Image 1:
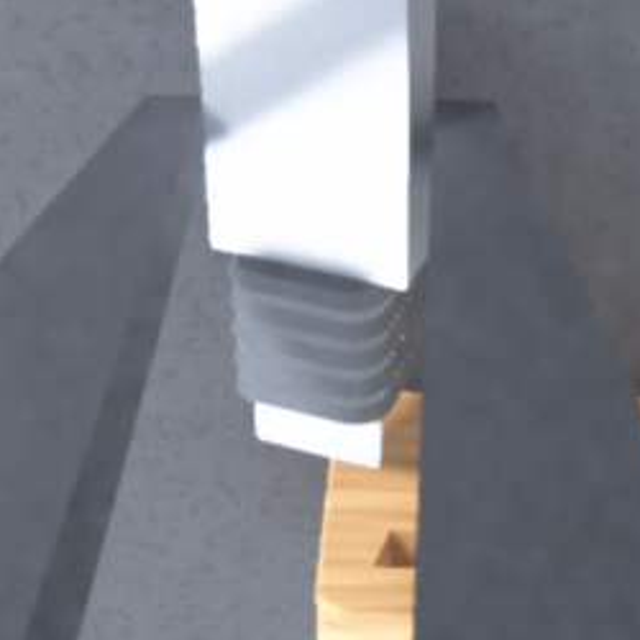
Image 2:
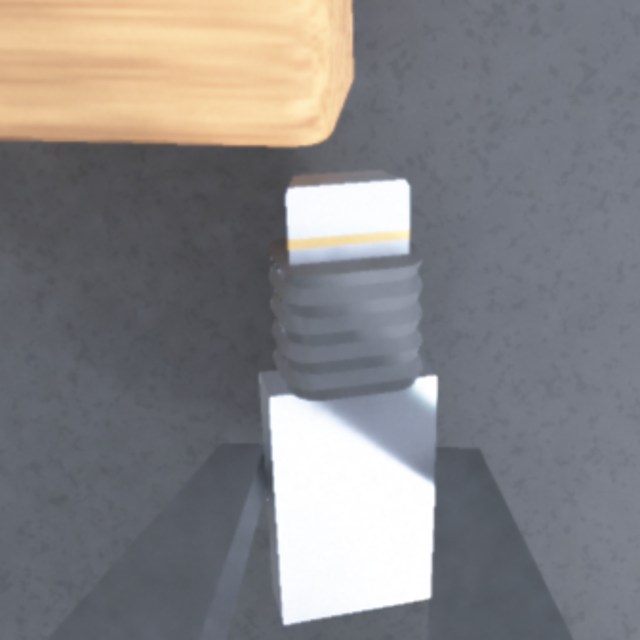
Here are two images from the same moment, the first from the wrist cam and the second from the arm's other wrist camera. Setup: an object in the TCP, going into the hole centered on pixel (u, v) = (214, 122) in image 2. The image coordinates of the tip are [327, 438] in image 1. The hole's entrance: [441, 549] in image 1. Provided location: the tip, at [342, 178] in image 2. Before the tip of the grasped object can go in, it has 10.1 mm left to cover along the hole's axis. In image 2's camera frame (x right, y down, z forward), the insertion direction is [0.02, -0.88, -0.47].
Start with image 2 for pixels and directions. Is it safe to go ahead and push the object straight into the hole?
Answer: No. Twist the object 18.9° anticlockwise, as seen from its tail end. Shift the object 17.4 mm to the left and 7.7 mm nearer to the camera. Then slide it straight in.
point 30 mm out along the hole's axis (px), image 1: [444, 372]
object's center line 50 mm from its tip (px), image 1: [319, 123]
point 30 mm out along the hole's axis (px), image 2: [229, 329]
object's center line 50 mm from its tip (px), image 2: [350, 475]
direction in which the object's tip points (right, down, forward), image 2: [0.02, -0.88, -0.47]
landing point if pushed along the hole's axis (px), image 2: [340, 108]
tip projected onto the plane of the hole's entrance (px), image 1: [328, 493]
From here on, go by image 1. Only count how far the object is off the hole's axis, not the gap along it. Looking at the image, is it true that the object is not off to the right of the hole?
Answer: Yes
